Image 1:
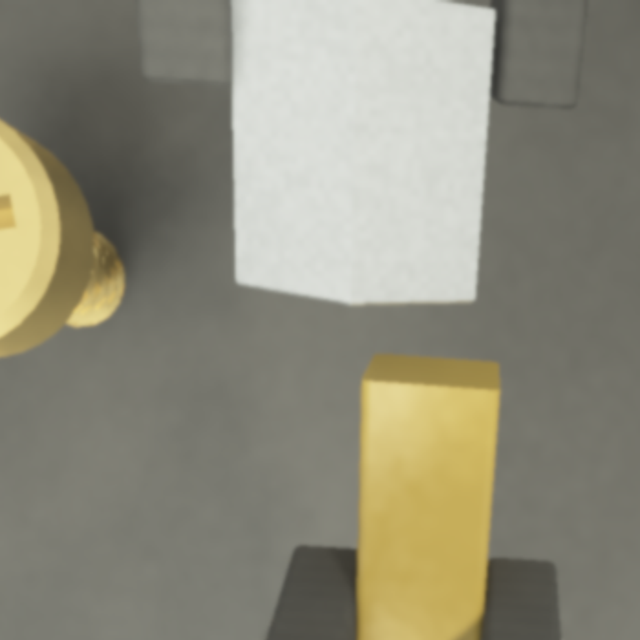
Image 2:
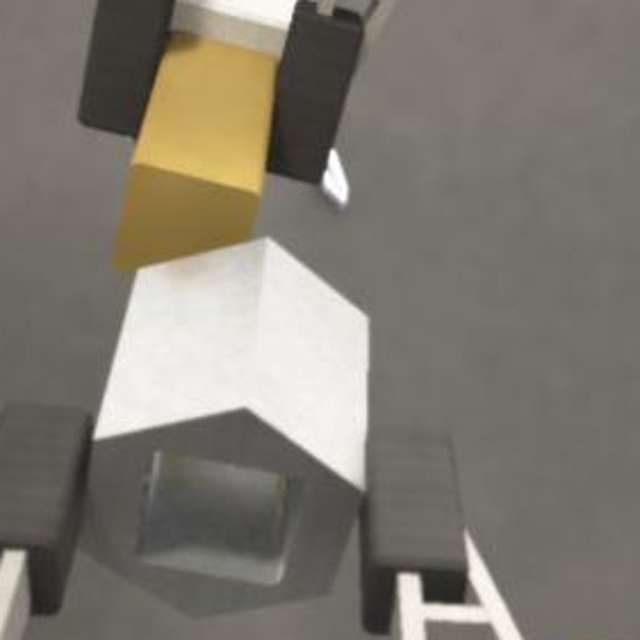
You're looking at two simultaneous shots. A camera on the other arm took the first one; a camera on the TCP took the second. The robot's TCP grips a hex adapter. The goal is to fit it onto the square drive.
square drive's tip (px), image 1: (434, 370)
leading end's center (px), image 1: (361, 283)
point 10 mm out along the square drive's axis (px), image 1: (439, 264)
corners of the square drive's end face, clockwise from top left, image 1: (374, 352), (498, 362), (500, 390), (360, 380)
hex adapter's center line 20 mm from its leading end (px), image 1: (368, 63)
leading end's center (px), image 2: (242, 344)
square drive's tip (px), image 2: (184, 232)
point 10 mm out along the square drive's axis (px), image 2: (172, 291)
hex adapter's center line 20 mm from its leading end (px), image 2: (223, 482)
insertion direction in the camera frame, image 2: [0.03, -0.66, 0.75]
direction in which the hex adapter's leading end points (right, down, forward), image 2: [0.03, -0.65, 0.76]
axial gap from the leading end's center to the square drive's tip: 0.0068 m
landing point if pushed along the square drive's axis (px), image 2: (247, 304)
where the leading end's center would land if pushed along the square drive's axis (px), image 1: (360, 351)

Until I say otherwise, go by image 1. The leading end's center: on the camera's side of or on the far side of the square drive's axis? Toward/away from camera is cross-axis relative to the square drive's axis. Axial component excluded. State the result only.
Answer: far side

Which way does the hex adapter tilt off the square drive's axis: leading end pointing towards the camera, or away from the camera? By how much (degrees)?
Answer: away, 1°

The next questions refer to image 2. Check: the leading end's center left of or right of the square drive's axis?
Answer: right
